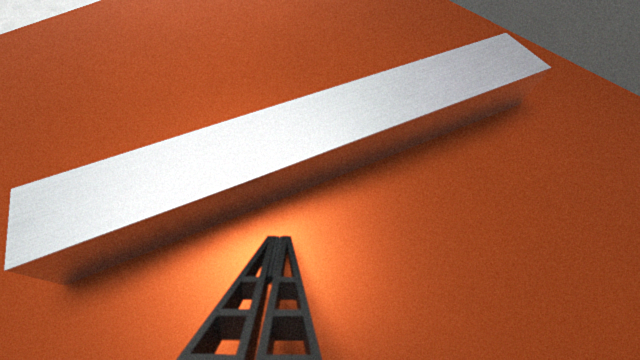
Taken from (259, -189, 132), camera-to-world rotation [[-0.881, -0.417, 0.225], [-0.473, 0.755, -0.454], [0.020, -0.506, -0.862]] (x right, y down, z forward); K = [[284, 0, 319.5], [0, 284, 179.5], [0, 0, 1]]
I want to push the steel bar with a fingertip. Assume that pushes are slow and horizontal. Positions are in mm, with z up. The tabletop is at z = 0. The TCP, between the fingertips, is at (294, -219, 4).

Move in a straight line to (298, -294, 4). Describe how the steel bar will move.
It slides along with almost no turn.
